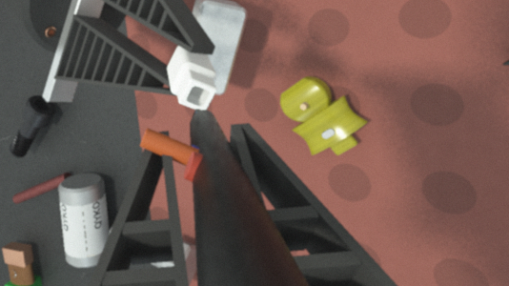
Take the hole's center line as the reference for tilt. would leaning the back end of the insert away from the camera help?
yes
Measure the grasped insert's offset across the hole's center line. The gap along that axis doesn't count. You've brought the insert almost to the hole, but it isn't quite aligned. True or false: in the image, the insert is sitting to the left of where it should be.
True
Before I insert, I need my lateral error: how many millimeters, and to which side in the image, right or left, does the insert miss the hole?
1.0 mm, left
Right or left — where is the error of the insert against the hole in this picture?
Left
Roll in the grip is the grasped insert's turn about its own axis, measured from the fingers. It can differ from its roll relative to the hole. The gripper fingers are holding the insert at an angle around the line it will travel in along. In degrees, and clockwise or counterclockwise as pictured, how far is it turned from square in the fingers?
28 degrees, clockwise
